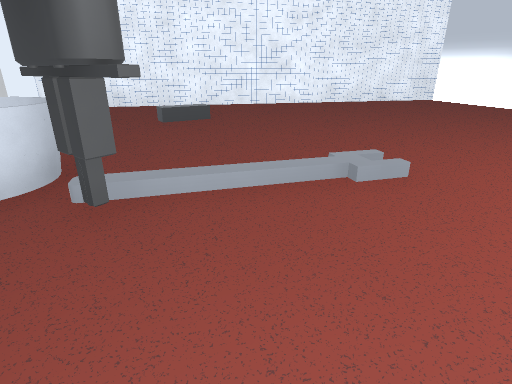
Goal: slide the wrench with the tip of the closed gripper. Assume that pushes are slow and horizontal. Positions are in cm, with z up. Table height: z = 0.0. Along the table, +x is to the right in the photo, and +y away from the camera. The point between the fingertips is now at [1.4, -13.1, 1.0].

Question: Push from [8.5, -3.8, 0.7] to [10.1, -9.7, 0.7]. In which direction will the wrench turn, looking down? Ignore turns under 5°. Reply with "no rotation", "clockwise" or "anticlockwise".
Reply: anticlockwise
